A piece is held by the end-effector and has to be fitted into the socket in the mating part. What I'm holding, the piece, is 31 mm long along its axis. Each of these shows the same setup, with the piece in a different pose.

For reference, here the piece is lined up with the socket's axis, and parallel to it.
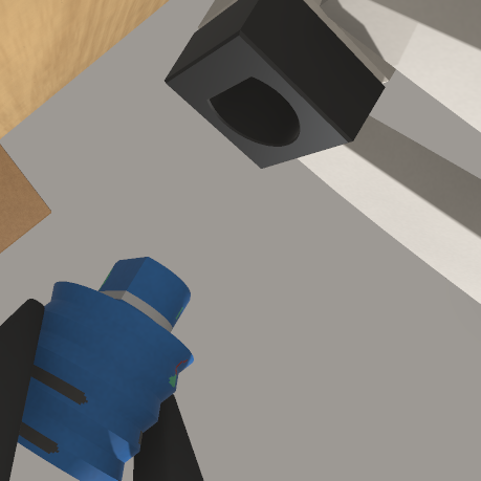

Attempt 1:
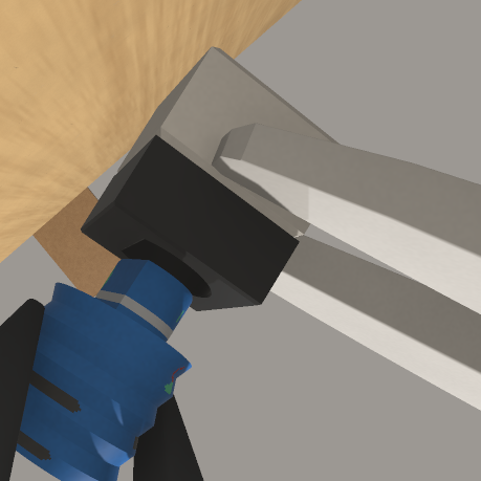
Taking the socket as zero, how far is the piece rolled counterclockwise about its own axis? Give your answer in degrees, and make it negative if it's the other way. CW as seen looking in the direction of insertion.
-9

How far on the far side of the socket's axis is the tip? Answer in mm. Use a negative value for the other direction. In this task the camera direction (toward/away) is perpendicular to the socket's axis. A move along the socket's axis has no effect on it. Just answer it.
4.3

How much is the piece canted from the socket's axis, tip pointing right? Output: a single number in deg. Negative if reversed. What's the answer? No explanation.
1

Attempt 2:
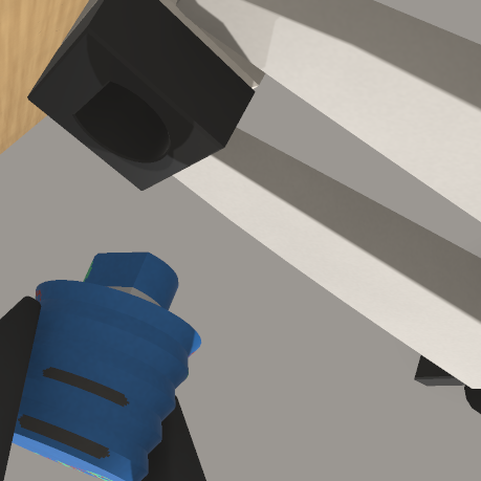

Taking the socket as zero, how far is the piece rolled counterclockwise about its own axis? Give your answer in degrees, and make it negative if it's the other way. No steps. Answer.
-18

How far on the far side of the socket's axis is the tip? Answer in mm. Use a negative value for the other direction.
8.8

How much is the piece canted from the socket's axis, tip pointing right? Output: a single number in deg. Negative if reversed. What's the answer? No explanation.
-5
